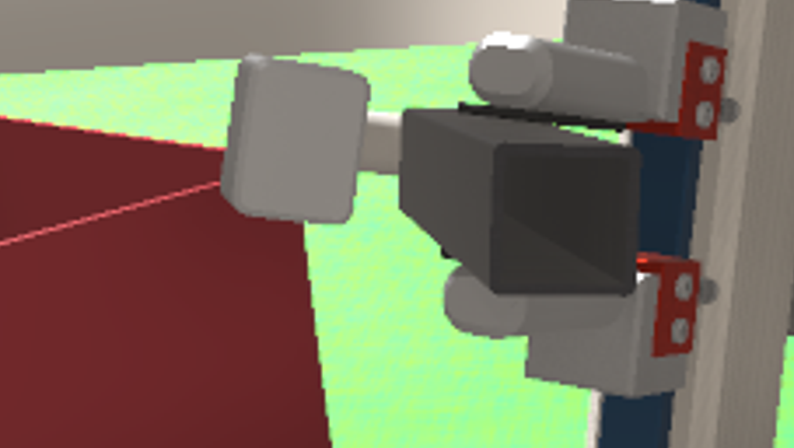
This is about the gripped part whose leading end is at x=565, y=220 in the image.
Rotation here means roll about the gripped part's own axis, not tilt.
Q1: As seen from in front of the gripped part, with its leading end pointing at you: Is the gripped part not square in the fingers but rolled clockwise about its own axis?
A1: no
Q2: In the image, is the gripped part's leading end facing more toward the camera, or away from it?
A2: toward
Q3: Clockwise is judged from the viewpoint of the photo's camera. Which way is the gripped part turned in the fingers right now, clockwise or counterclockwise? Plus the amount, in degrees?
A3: 4.8 deg counterclockwise
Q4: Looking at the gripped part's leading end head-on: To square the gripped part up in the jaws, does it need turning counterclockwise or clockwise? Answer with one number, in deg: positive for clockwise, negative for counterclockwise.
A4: 4.8
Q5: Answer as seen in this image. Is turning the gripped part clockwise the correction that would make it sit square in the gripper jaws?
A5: yes
